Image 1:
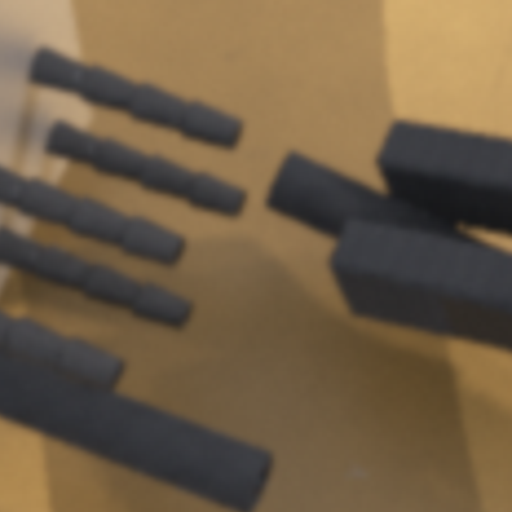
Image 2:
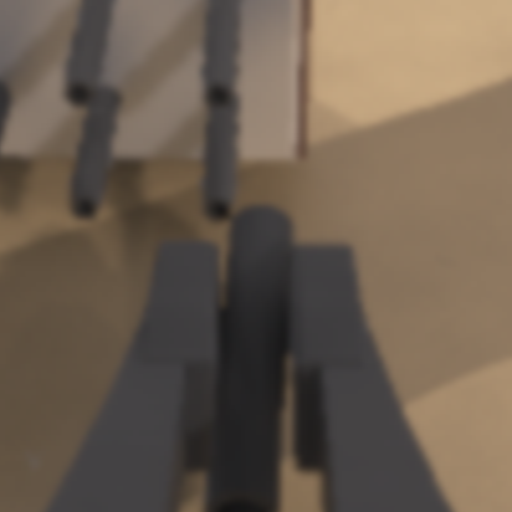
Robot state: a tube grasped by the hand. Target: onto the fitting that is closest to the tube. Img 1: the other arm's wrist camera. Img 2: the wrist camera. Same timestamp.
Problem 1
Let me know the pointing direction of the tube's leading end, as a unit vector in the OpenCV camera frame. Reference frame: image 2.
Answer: [0.03, -0.60, 0.80]
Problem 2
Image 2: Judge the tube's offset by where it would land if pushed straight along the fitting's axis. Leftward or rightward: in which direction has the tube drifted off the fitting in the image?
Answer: Rightward
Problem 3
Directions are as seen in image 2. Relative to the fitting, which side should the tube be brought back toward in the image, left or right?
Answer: Left
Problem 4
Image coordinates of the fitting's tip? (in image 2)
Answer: [218, 210]
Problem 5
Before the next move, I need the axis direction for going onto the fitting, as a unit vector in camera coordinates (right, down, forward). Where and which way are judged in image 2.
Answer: [-0.02, -0.49, 0.87]
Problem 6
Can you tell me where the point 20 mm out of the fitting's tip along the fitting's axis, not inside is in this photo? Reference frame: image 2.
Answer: [211, 326]
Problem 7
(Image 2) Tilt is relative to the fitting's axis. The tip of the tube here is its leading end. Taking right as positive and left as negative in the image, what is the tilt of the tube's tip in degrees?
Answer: 2°
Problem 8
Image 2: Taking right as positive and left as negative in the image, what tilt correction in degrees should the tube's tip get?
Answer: -2°
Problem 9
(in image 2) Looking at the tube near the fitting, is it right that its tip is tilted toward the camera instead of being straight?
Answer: Yes
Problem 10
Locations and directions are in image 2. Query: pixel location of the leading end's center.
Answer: [261, 226]
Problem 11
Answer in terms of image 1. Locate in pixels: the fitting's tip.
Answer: [241, 205]
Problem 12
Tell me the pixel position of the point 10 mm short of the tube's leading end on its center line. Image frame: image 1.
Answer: [357, 215]
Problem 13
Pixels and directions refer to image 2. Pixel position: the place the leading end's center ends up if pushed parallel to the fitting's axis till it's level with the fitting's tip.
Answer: [261, 214]
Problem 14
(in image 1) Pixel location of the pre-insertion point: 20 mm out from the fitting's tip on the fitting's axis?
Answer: [408, 265]
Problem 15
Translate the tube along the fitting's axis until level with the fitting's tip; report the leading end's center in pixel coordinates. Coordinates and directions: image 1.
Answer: [258, 171]
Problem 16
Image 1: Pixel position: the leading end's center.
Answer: [277, 178]
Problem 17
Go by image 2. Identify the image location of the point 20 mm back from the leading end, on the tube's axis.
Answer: [251, 362]
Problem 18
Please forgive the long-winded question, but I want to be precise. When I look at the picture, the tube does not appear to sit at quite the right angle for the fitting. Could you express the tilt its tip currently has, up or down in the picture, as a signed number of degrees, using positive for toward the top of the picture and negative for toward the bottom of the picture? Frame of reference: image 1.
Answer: +5°
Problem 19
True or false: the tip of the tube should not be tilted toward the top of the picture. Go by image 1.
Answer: True
